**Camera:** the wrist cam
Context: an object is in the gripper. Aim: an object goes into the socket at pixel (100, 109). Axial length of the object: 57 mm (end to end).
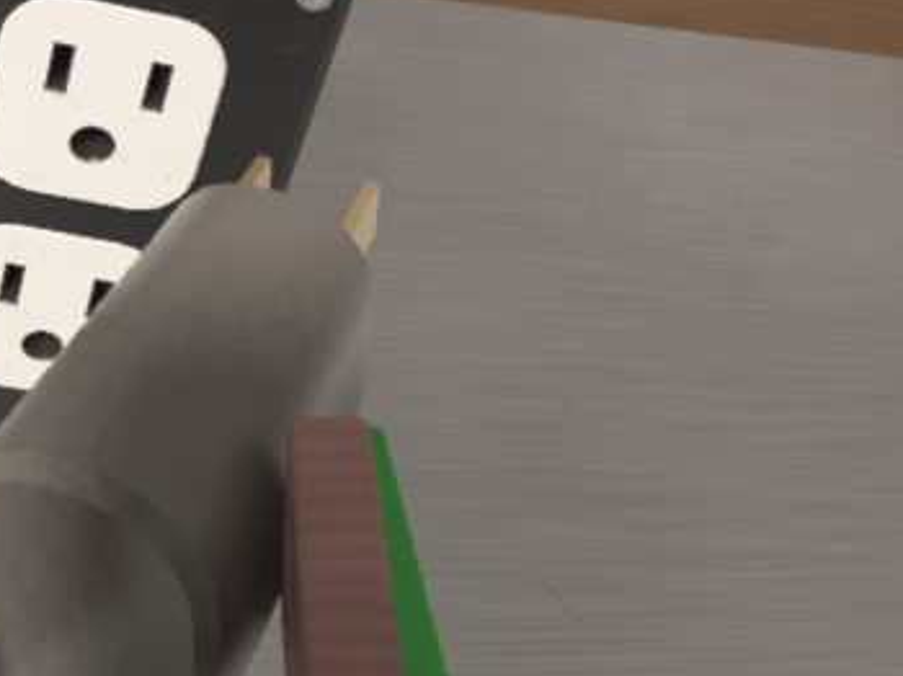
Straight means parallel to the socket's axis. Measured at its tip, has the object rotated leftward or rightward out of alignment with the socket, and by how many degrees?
Rightward, 23°

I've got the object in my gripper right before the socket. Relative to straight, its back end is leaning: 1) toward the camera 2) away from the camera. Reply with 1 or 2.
1

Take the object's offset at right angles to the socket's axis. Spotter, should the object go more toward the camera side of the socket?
Yes

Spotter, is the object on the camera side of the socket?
No

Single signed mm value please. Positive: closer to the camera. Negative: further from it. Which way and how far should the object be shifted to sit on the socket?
1.1

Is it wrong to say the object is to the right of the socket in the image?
No

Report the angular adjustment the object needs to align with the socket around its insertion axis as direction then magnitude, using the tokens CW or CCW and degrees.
CW 14

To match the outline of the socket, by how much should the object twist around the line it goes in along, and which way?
Clockwise, 14°.
